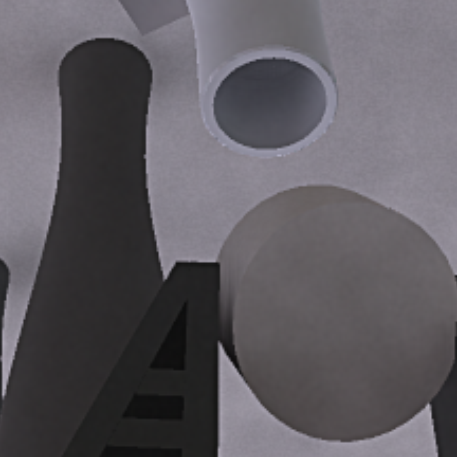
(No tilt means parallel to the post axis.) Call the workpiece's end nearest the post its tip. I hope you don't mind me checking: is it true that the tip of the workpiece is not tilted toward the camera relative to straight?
Yes
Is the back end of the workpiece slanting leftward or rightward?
It slants rightward.
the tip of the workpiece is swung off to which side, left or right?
left
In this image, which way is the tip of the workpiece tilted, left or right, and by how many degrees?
Left, 11 degrees
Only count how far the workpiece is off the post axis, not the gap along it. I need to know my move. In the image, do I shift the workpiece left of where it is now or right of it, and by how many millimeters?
Left of it, 2 mm
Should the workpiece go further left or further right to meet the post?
left
